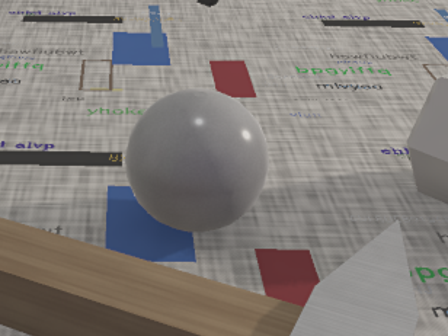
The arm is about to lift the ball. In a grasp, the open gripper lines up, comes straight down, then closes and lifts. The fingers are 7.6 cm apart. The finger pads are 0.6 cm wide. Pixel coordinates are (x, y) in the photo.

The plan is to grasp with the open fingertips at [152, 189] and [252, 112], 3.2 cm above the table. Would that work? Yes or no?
Yes
